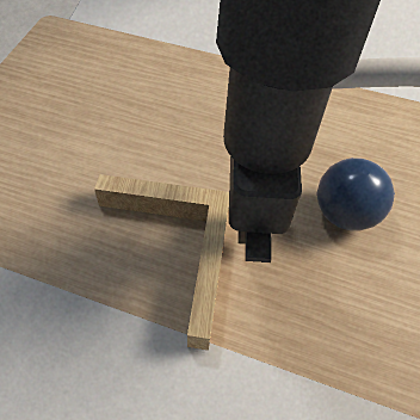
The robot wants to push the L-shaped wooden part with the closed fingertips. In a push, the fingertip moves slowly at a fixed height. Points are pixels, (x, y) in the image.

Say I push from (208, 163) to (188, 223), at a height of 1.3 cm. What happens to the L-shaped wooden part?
It slides along with almost no turn.

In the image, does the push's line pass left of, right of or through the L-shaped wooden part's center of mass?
Through it

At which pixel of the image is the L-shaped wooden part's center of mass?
(184, 233)
